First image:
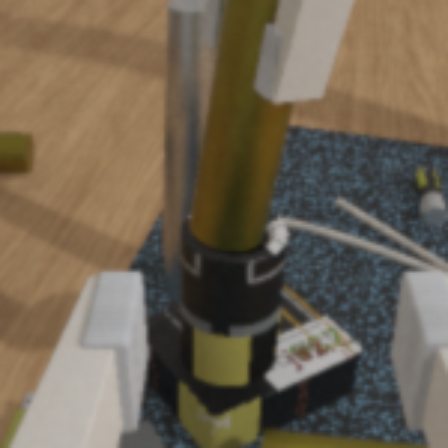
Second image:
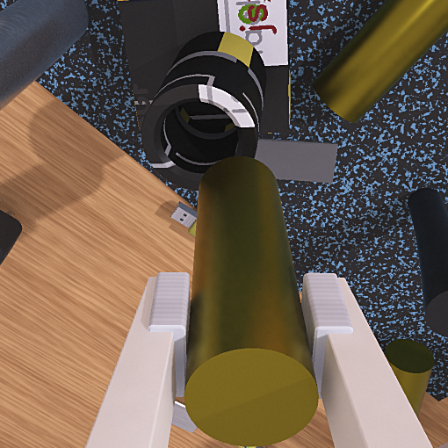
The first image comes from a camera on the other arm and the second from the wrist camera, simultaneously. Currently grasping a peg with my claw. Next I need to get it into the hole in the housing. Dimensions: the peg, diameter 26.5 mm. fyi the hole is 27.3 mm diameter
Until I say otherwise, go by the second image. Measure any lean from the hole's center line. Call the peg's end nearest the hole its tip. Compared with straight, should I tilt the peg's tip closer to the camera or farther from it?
Closer to the camera.

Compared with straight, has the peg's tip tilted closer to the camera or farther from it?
Farther from the camera.

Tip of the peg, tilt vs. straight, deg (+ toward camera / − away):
-6°

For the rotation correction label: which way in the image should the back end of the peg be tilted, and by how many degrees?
Left, 5°

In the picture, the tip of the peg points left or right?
left

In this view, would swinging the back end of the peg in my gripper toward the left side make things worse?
No

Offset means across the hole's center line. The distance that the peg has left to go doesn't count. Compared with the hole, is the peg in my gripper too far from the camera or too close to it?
It's too far from the camera.

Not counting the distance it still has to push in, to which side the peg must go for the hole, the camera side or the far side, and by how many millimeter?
To the camera side, 8 mm.

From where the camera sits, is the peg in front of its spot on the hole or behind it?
behind

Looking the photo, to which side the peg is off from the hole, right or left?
Right

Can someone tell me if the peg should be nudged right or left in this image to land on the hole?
It should be nudged left.

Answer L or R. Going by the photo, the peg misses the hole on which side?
R
